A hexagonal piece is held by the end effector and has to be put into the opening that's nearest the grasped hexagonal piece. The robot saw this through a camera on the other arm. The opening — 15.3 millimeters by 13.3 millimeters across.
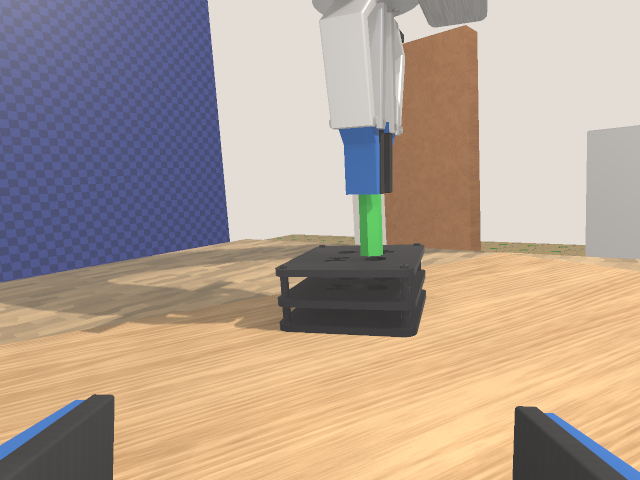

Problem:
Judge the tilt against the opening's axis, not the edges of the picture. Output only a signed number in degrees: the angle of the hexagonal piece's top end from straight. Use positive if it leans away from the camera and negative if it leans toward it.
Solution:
4
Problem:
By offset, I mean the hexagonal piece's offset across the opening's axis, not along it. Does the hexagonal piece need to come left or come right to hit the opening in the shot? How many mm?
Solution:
Right, 1.8 mm
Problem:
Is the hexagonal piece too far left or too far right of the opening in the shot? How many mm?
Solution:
Left, 1.8 mm
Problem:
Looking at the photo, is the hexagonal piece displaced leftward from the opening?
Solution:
Yes
